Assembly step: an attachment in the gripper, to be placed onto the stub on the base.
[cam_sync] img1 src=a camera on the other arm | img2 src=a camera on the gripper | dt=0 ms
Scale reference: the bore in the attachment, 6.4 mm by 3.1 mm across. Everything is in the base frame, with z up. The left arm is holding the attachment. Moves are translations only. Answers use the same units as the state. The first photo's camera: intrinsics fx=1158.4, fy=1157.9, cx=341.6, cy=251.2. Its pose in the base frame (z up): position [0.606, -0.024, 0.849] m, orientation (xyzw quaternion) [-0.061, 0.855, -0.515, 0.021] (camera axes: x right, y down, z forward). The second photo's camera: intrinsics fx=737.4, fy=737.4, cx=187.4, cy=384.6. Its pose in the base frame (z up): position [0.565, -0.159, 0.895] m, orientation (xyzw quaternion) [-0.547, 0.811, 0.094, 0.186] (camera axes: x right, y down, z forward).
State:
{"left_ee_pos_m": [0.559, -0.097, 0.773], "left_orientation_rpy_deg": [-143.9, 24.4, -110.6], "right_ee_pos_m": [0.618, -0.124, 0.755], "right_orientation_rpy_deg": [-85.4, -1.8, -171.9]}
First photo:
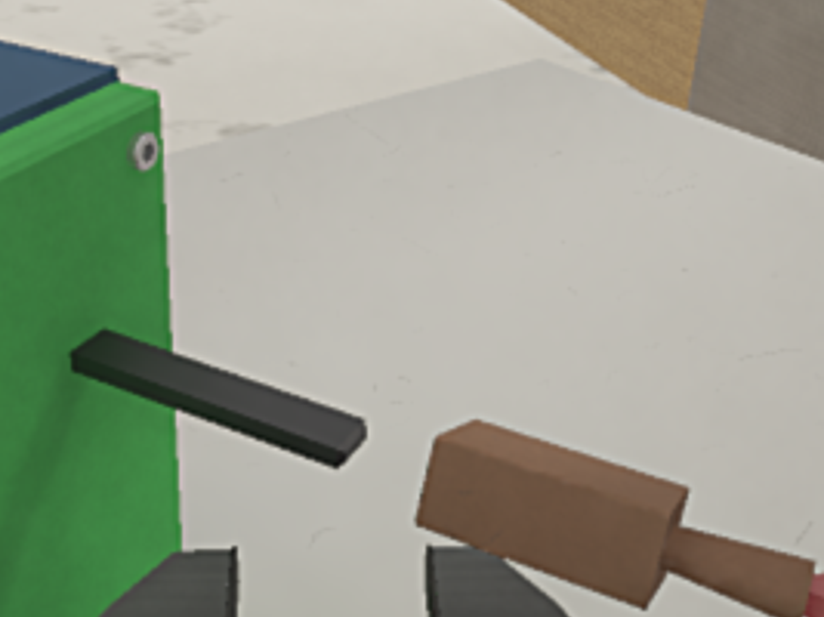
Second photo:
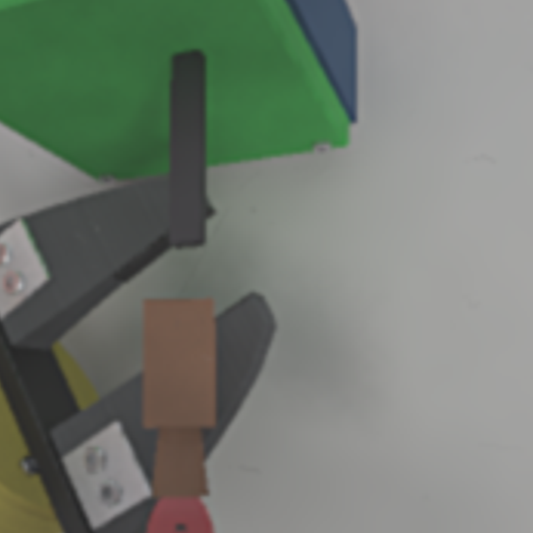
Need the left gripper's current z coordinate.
0.773 m

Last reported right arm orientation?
[-85.4, -1.8, -171.9]
